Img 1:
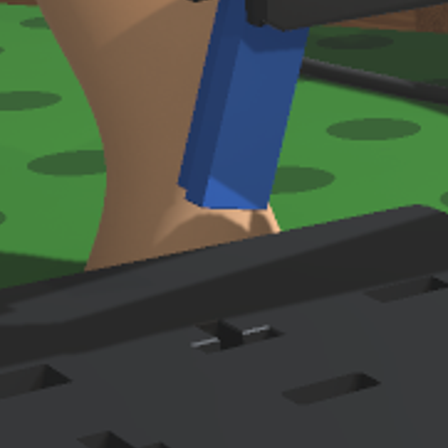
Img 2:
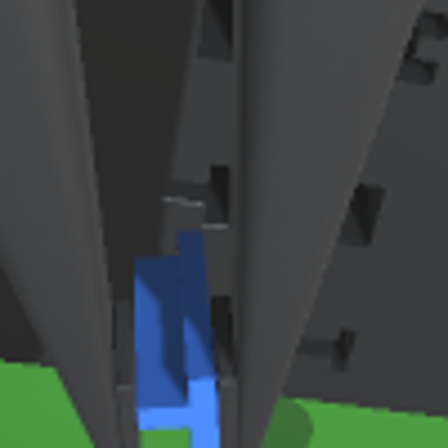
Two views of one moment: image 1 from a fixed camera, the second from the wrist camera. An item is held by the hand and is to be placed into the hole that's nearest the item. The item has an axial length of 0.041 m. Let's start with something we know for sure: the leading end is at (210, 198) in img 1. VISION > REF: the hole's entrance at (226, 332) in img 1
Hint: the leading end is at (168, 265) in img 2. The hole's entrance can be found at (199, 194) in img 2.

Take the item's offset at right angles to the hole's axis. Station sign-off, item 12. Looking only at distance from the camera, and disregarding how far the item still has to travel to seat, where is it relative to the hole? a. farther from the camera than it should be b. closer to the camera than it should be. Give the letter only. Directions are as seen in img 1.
a

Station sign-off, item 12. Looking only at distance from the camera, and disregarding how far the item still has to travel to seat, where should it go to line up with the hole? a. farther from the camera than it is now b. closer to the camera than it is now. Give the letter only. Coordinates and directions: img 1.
b

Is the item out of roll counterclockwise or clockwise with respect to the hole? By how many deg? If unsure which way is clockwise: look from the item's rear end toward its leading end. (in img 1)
counterclockwise, 8.9°

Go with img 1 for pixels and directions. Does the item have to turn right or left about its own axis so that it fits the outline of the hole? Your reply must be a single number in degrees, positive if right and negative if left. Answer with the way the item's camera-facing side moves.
-8.9

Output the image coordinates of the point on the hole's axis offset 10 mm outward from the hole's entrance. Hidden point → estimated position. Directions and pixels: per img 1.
(221, 258)

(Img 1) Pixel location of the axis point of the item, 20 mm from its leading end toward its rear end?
(244, 46)

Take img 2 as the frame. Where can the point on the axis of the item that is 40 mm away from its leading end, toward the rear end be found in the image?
(177, 414)

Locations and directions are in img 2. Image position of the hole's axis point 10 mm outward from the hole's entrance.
(194, 238)

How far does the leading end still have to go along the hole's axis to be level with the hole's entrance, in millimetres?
17 mm

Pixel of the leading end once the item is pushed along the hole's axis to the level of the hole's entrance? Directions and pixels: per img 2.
(177, 187)

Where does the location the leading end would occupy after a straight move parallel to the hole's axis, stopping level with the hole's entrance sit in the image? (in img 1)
(218, 324)

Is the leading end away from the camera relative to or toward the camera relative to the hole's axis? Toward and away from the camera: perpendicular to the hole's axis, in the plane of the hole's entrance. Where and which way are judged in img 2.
toward
